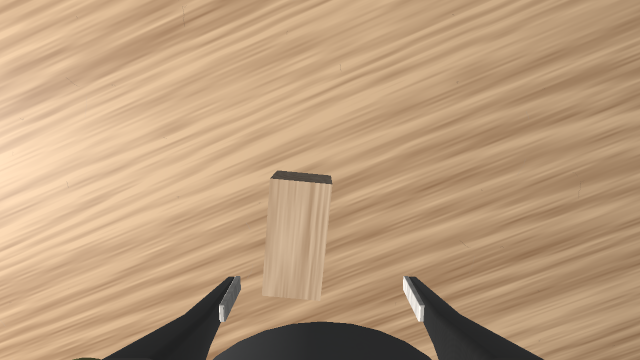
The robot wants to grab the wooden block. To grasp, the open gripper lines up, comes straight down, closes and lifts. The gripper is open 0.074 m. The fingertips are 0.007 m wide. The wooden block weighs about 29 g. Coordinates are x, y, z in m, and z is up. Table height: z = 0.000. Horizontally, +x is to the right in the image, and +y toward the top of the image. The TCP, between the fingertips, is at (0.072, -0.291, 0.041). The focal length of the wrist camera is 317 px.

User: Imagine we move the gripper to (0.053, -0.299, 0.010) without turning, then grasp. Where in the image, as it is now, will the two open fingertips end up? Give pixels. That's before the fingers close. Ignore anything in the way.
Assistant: (221, 267) and (354, 267)

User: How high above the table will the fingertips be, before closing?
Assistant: 0.010 m

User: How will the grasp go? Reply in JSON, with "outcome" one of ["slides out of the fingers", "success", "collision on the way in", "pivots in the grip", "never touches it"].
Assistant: {"outcome": "success"}

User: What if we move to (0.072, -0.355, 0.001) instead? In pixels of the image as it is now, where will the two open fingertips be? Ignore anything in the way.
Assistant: (261, 345) and (381, 345)

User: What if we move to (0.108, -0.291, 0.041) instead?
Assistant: (319, 282) and (481, 282)

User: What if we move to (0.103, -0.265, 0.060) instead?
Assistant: (304, 243) and (498, 243)

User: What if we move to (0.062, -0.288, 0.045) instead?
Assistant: (216, 280) and (382, 279)

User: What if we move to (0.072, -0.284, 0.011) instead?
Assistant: (254, 242) and (389, 242)

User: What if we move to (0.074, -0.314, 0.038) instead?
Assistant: (249, 323) and (403, 322)
